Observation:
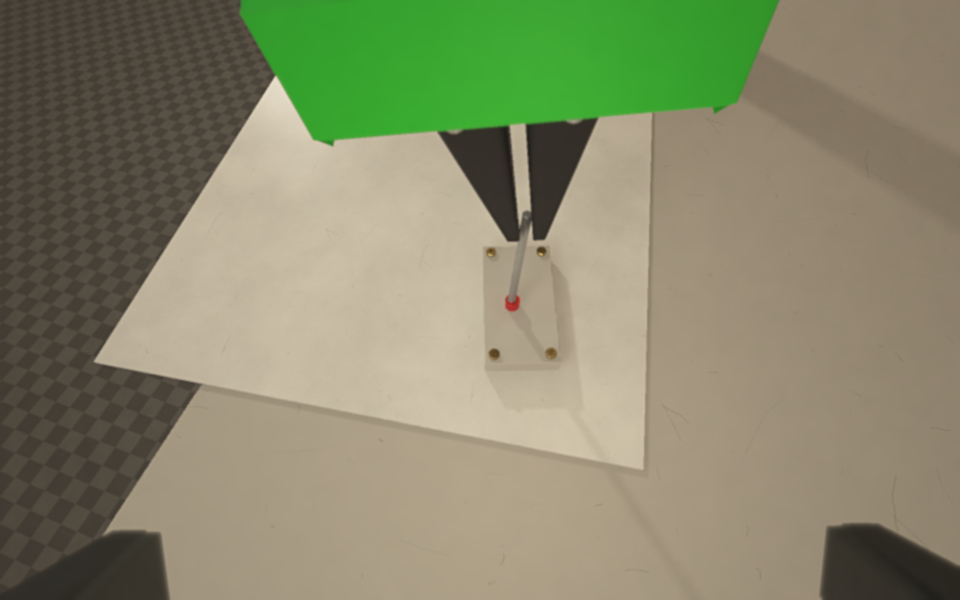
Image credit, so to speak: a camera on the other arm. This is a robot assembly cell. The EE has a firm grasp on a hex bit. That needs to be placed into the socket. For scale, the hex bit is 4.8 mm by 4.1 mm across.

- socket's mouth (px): (512, 299)
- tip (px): (511, 299)
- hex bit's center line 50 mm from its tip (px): (520, 252)
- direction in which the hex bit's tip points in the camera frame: [-0.02, 0.46, 0.89]
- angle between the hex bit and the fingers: 9.1°
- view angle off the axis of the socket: 29.9°
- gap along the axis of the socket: 1.5 mm
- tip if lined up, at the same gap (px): (512, 298)
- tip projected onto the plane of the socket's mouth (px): (511, 300)
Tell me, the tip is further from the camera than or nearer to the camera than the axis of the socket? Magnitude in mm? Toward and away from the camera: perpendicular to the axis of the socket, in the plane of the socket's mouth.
nearer, 0.9 mm
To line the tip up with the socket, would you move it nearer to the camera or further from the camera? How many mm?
further, 0.9 mm
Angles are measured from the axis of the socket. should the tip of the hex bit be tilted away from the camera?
no
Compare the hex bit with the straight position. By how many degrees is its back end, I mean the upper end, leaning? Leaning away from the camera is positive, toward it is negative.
-2.1°
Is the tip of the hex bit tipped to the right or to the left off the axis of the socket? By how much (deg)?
left, 2.4°
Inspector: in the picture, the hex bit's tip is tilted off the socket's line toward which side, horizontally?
Left
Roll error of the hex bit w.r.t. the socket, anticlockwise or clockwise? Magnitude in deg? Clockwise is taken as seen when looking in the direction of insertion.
Hard to tell from this view: probably between 10.0° clockwise and 24.0° anticlockwise. I'd look again from closer, or from another side.
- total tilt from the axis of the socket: 3.2°
